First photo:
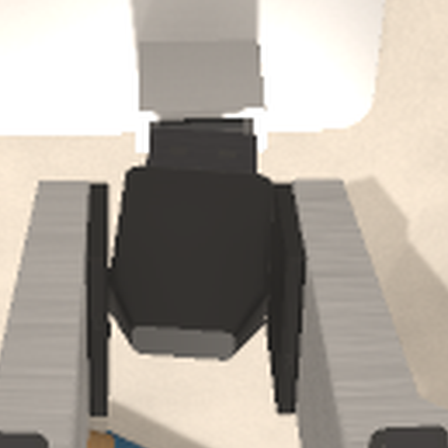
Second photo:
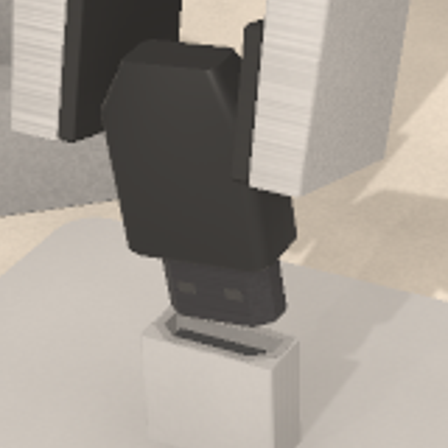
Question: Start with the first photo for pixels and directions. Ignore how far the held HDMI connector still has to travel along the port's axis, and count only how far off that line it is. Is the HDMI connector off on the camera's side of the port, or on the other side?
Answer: the camera's side
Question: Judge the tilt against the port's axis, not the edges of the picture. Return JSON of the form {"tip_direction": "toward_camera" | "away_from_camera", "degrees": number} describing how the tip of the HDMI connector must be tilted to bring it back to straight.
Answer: {"tip_direction": "away_from_camera", "degrees": 3}
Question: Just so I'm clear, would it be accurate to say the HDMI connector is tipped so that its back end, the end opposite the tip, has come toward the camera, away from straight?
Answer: No
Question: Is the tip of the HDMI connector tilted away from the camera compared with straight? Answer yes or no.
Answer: no
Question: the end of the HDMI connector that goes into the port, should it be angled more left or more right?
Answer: left
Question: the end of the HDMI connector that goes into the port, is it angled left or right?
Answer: right
